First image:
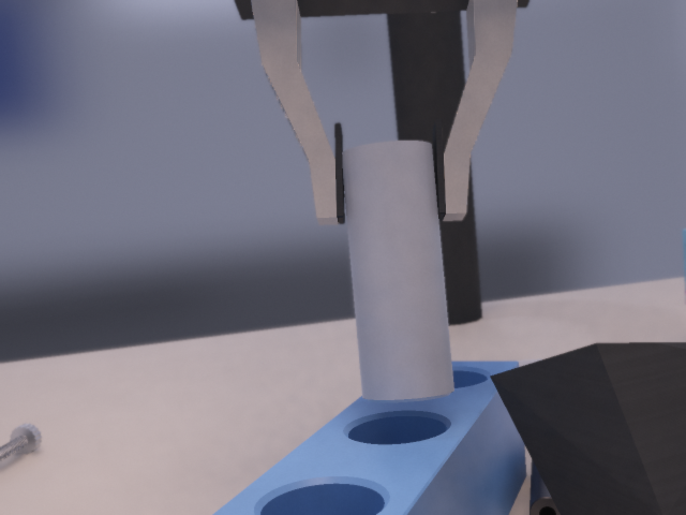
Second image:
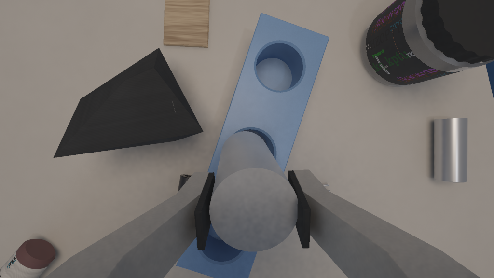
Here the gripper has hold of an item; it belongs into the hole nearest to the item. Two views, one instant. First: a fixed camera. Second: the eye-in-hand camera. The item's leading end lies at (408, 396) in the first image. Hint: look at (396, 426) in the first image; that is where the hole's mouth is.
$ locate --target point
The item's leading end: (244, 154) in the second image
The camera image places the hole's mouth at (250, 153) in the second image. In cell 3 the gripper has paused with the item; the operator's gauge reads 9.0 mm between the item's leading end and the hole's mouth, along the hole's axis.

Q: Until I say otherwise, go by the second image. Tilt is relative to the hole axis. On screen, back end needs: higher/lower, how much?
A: Higher, 8.8°
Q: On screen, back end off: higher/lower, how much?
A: Lower, 8.8°
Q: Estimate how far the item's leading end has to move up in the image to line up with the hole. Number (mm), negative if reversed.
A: -0.2
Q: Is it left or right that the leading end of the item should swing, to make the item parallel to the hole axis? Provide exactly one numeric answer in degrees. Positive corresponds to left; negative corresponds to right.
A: -0.3
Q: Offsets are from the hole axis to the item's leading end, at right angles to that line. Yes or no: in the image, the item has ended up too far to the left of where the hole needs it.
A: Yes
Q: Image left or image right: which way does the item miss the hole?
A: Image left
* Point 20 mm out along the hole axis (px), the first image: (391, 362)
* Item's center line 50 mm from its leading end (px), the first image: (393, 231)
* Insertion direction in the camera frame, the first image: [0.09, 0.99, 0.11]
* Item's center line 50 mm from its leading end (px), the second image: (249, 183)
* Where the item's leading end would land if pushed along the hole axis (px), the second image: (244, 152)
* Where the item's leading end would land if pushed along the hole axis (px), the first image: (410, 425)
